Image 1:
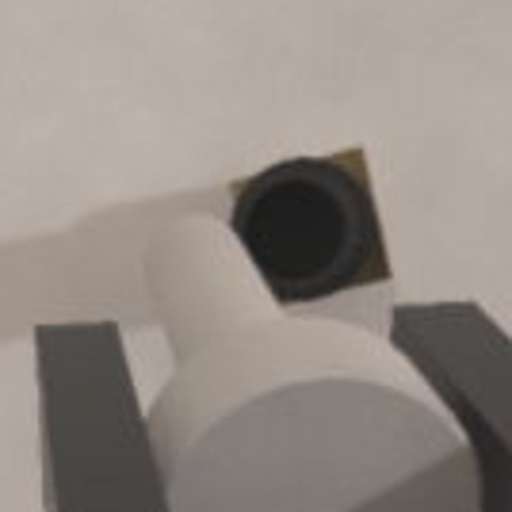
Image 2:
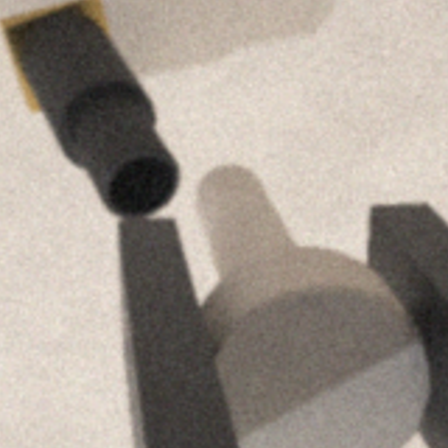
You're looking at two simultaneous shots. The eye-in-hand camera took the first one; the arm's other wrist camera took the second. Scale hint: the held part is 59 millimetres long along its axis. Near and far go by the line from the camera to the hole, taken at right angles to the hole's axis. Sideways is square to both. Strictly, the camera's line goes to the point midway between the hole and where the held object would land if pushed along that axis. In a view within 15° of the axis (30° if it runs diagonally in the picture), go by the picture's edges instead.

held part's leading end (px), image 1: [193, 263]
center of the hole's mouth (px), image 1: [294, 230]
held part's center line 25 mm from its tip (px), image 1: [234, 349]
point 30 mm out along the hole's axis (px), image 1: [278, 230]
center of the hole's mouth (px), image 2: [141, 185]
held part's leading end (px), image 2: [229, 198]
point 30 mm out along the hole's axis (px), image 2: [212, 307]
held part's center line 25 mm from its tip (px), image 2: [257, 262]
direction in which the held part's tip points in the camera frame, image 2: [-0.04, -0.41, 0.91]
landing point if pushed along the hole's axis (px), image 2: [201, 158]
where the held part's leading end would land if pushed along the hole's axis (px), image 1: [204, 261]

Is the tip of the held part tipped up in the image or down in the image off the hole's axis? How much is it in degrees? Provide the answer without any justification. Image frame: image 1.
16 degrees up

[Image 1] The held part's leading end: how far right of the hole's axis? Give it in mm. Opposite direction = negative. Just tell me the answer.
-9.5

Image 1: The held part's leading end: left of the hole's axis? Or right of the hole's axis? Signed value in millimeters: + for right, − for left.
-9.5

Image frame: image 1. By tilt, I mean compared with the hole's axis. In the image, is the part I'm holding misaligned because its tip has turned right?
No

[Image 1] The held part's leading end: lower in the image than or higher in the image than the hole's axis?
lower

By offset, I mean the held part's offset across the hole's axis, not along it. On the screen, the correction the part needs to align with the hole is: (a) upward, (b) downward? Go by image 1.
(a) upward

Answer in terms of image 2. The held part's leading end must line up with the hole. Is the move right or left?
left

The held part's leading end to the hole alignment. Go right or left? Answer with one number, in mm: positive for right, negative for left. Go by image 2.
-9.8
